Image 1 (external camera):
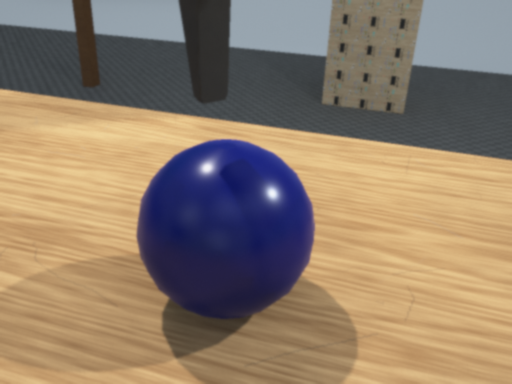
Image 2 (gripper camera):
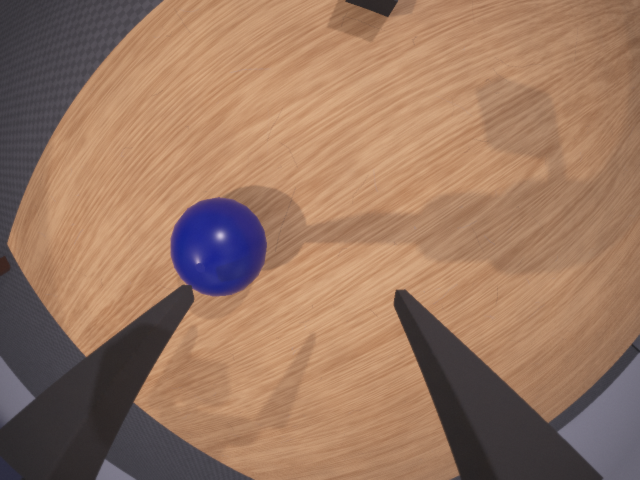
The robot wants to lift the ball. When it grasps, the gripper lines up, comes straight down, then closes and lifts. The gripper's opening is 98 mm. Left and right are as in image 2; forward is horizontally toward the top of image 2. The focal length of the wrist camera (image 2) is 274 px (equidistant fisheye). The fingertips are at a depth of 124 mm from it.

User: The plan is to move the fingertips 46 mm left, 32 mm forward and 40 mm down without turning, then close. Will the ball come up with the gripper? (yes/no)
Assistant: no
